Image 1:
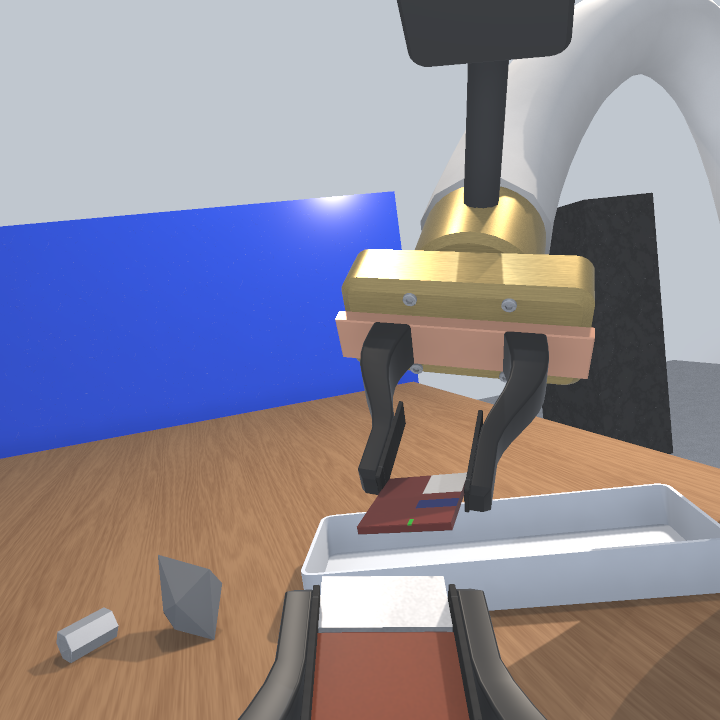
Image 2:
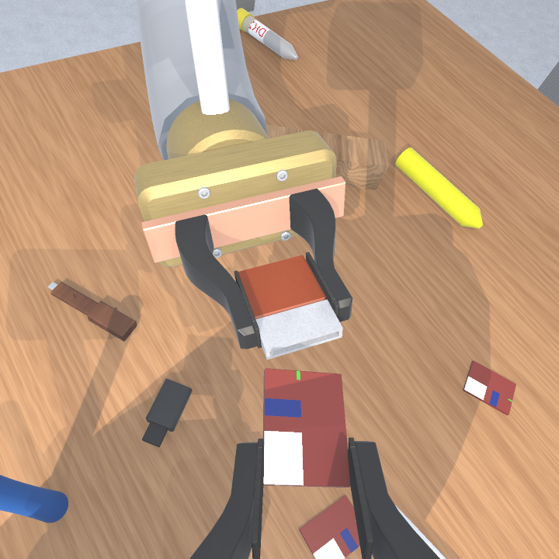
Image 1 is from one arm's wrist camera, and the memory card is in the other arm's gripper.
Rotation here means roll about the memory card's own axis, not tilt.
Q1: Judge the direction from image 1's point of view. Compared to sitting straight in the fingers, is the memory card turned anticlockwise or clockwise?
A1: Anticlockwise
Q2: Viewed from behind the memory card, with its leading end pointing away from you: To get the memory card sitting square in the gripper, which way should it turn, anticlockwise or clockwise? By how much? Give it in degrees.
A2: Anticlockwise, 14°
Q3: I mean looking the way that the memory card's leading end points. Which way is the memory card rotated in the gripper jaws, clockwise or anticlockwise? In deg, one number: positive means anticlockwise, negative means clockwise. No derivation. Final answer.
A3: -14
